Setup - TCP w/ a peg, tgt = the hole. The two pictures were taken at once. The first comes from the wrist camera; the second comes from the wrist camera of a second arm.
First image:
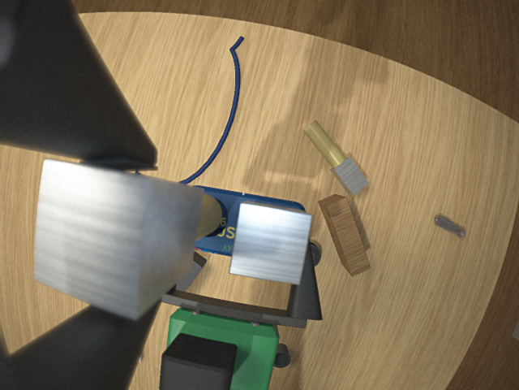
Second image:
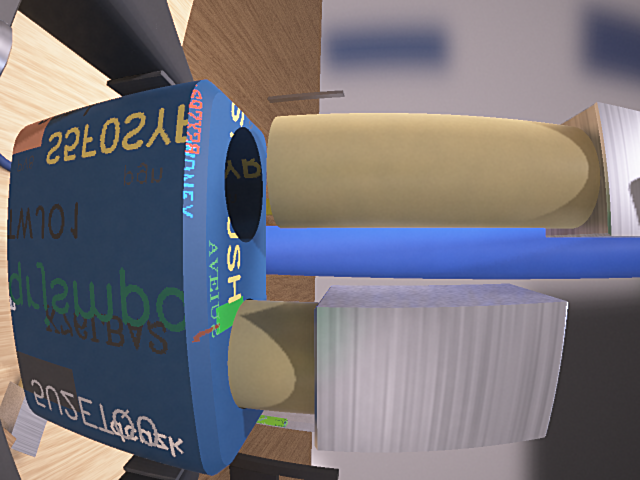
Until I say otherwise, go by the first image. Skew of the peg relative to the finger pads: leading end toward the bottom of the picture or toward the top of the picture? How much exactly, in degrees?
Down, 2°
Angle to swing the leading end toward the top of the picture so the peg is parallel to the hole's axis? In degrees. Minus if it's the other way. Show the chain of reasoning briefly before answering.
Leading end at (201, 214)
50 mm back along its center line: (170, 219)
If it were straight, that would be at (170, 222)
The difference has a component of 2.6 px toward the top of the picture
At about 2.88 px/mm, that's 2.6 / 2.88 = 0.9 mm
Its rear end leans asin(0.9 / 50) = 1° that way, so its leading end points toward the bottom of the picture
Answer: 1
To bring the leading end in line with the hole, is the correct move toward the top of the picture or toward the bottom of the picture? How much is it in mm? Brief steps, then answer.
Leading end at (201, 214), hole at (208, 216)
Gap along the axis ≈ 6.4 mm
Pushed straight in, it lands at (204, 213)
Its miss has a component of 3.5 px toward the top of the picture
Scale that way ≈ 1.85 px/mm
Offset = 3.5 / 1.85 = 1.9 mm
Answer: Down, 1.9 mm
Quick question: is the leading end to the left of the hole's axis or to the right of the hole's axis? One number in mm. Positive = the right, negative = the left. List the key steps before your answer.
Leading end at (201, 214), hole at (208, 216)
Gap along the axis ≈ 6.4 mm
Pushed straight in, it lands at (204, 213)
Its miss has a component of 3.7 px to the left
Scale that way ≈ 1.8 px/mm
Offset = 3.7 / 1.8 = 2.1 mm
Answer: -2.1
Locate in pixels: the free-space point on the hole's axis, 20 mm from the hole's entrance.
(199, 219)
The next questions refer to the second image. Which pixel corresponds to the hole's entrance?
(246, 184)
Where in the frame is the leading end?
(280, 172)
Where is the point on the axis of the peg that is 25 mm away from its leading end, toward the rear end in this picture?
(412, 170)
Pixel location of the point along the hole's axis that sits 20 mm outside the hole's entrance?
(352, 181)
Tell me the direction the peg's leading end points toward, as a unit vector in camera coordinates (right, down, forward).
[-0.99, 0.00, 0.11]
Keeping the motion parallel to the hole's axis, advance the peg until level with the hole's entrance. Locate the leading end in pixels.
(249, 173)
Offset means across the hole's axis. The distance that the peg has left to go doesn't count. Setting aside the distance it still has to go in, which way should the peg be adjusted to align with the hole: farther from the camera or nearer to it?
Nearer
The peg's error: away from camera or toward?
Away from the camera.
